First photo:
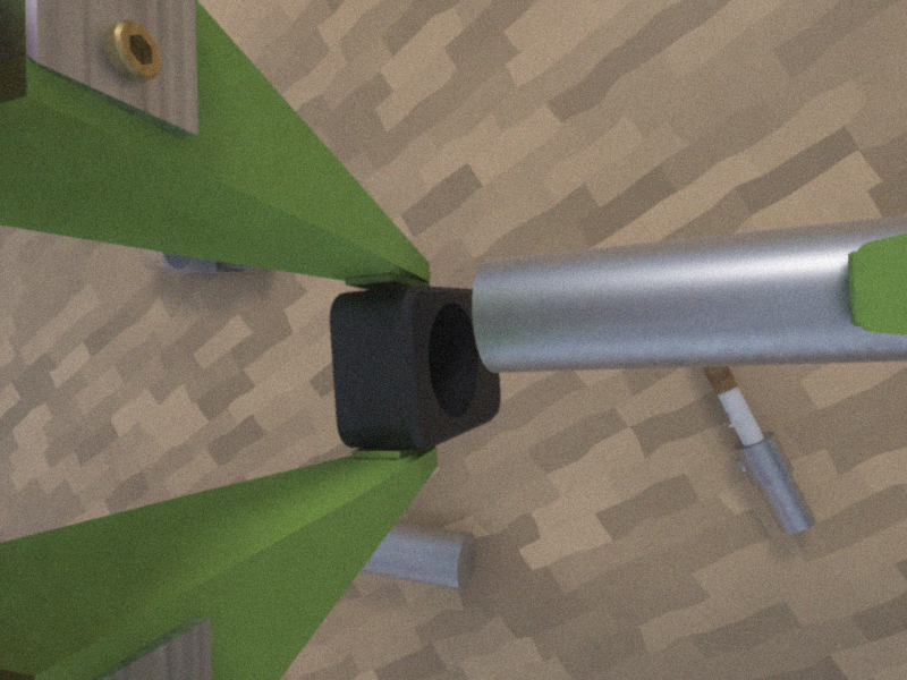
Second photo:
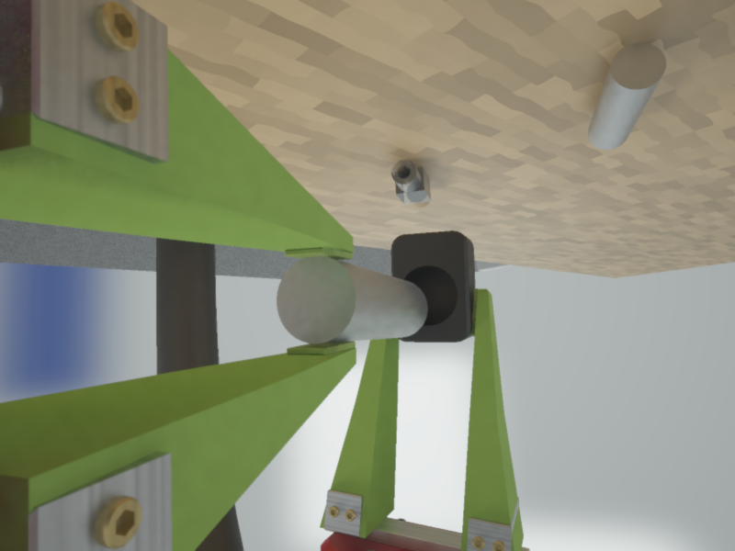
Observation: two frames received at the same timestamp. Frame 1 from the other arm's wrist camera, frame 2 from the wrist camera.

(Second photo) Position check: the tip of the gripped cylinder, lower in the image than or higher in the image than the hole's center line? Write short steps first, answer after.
Tip at (399, 308), hole at (427, 295)
Gap along the axis ≈ 12.7 mm
Pushed straight in, it lands at (407, 308)
Its miss has a component of 12.8 px down in the image
Scale that way ≈ 2.15 px/mm
Offset = 12.8 / 2.15 = 6.0 mm
=> lower

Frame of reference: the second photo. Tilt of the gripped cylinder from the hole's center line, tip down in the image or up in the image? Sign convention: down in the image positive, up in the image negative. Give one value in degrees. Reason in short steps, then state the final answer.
Tip at (399, 308)
50 mm back along its center line: (357, 304)
If it were straight, that would be at (357, 310)
The difference has a component of 6.7 px up in the image
At about 2.86 px/mm, that's 6.7 / 2.86 = 2.3 mm
Its tail end leans asin(2.3 / 50) = 3° that way, so its tip points down in the image
=> +3

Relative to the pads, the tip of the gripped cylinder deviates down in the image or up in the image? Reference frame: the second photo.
down
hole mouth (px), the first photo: (455, 359)
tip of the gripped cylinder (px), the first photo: (492, 316)
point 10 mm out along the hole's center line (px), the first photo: (493, 358)
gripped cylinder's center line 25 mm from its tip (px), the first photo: (605, 308)
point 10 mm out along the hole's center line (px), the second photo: (422, 295)
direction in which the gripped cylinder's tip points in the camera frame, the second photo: [0.35, 0.10, 0.93]
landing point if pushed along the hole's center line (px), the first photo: (442, 319)

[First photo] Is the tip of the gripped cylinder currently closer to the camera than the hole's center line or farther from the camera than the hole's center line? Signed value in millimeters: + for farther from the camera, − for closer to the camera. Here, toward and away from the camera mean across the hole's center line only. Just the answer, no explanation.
-6.0

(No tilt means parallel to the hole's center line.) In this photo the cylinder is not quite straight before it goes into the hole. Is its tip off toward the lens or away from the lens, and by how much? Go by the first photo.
Toward the lens, 3°

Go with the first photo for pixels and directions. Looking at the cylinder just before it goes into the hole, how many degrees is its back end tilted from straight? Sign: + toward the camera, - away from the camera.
-3°
